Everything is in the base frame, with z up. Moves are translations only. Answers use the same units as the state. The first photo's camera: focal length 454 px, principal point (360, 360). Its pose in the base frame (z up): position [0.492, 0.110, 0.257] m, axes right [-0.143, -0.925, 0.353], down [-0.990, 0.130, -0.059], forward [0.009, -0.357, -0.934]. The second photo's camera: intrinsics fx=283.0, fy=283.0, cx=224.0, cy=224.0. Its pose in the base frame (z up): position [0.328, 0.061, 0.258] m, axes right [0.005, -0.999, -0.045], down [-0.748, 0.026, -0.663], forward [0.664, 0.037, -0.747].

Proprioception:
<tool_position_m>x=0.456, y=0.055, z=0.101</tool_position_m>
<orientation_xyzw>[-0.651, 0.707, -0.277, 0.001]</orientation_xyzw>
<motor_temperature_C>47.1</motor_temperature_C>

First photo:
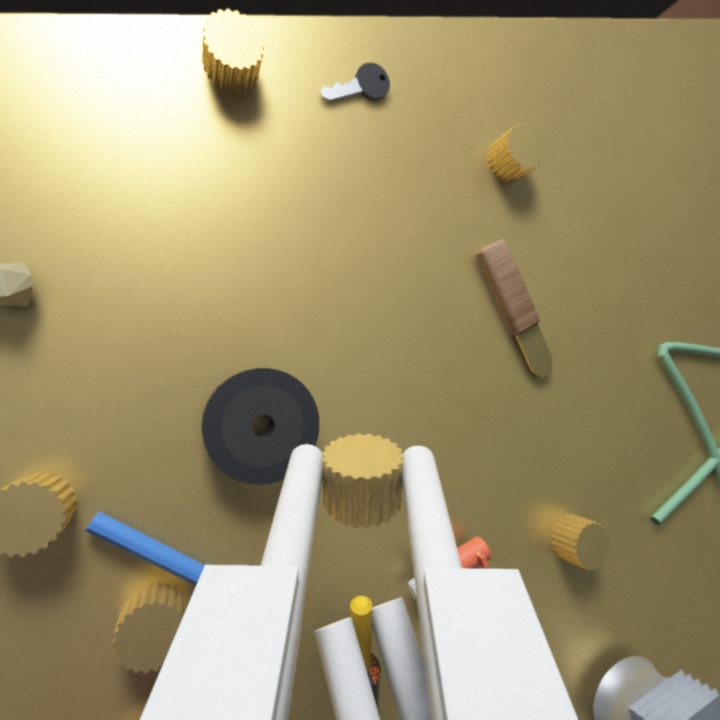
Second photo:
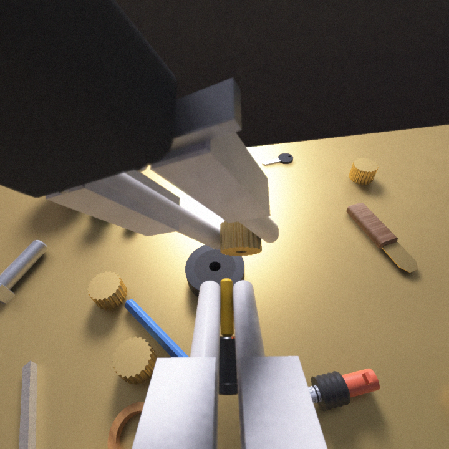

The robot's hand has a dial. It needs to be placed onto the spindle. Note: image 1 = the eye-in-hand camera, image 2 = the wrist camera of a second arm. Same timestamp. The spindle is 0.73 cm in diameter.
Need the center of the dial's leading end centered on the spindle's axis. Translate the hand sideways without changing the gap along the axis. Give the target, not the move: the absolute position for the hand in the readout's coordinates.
x=0.447, y=0.064, z=0.122
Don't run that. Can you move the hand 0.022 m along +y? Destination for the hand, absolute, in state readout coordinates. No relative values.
x=0.456, y=0.077, z=0.101
